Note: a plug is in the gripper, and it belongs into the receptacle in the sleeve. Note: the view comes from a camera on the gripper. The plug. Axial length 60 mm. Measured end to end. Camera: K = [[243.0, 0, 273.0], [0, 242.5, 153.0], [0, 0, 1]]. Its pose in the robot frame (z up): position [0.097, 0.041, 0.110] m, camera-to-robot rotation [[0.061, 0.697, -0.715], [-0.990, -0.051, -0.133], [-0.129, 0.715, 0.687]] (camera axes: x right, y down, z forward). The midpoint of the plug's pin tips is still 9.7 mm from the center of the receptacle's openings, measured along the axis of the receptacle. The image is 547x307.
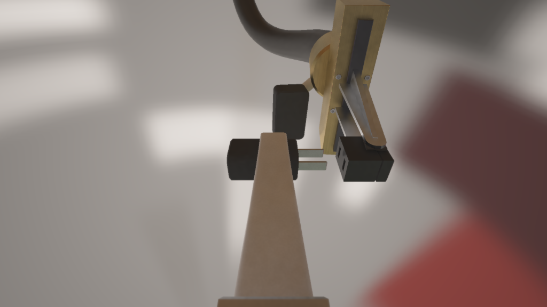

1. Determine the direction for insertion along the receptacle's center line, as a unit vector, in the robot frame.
[0.06, -0.99, -0.13]
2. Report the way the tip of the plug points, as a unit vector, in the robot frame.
[0.06, -0.99, -0.13]
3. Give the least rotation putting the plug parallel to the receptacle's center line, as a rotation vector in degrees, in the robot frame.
[0, 0, 0]
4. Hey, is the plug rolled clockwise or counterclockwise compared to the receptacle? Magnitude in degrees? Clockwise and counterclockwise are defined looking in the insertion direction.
0 deg
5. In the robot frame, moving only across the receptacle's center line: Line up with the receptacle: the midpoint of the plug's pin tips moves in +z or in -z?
-z
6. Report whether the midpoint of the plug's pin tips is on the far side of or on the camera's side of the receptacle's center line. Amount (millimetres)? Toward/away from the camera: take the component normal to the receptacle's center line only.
Can't tell exactly from this view: probably between 2 mm to the camera's side and 8 mm to the far side. A closer look or another angle would help.
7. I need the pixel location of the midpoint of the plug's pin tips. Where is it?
x=324, y=159
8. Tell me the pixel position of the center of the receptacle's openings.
x=341, y=158
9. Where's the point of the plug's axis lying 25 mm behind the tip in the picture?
x=285, y=159
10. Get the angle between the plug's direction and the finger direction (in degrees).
90
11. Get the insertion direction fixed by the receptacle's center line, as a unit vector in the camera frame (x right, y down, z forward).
[1.00, 0.00, 0.00]
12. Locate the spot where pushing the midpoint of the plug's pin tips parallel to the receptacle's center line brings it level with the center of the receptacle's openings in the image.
x=340, y=159
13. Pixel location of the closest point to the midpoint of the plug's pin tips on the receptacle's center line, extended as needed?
x=325, y=158
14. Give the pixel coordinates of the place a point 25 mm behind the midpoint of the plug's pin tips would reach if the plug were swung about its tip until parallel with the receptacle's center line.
x=285, y=159
